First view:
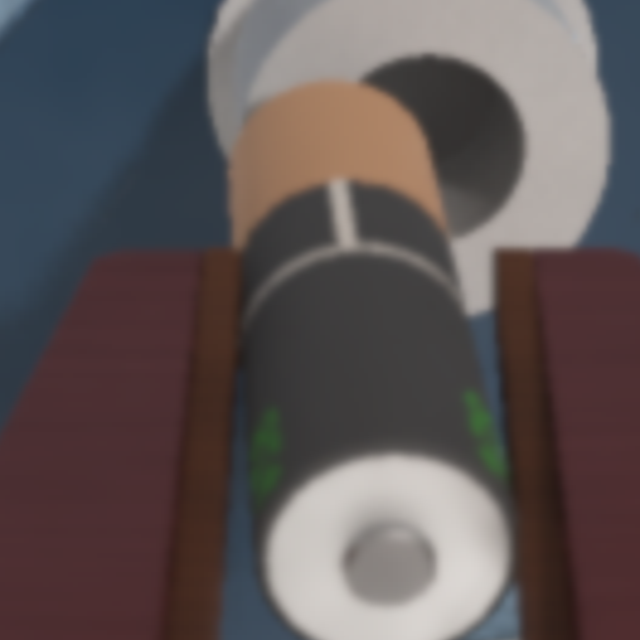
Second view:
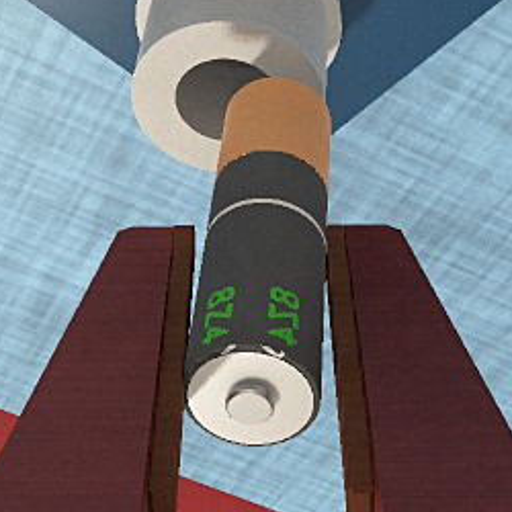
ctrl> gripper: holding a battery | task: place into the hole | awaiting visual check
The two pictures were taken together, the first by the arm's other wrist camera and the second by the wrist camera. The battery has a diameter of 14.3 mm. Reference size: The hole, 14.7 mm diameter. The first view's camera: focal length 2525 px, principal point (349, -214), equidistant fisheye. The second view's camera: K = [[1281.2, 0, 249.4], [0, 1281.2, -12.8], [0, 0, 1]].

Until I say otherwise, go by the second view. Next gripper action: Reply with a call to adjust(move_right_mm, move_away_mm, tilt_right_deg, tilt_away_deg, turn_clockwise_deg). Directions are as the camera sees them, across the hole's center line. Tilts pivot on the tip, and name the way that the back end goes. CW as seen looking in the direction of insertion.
adjust(-7.2, 0.7, 1, 5, 0)
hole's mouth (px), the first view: (425, 151)
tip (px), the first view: (329, 170)
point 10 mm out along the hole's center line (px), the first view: (439, 197)
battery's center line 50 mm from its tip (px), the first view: (388, 558)
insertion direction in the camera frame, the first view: [-0.07, -0.18, 0.98]
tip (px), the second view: (278, 119)
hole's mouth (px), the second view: (227, 101)
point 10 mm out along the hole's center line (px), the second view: (220, 148)
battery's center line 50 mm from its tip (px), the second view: (250, 399)
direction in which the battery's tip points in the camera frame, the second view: [0.08, -0.48, 0.88]
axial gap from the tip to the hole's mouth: 0.004 m
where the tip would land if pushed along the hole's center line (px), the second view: (279, 103)
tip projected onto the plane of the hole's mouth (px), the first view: (326, 154)
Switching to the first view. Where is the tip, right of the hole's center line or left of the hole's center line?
left
